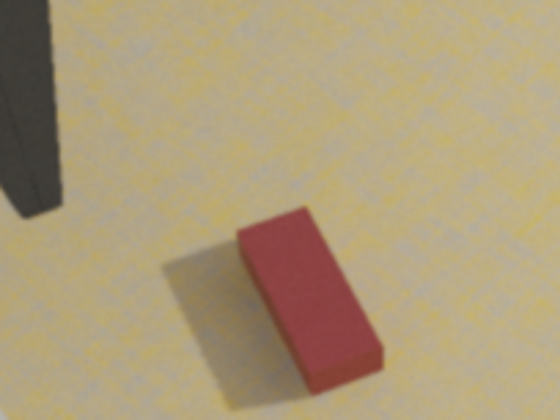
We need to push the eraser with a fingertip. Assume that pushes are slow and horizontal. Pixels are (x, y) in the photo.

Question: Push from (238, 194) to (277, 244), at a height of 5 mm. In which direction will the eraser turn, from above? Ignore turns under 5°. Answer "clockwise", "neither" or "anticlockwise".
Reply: neither
